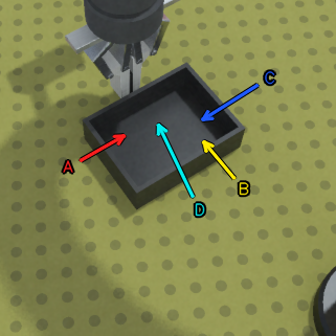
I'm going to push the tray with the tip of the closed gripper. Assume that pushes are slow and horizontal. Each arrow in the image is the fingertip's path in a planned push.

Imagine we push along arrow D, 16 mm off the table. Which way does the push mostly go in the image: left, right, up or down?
up

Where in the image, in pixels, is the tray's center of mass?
(162, 136)

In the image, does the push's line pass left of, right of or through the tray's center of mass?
Through it

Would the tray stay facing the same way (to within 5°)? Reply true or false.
true
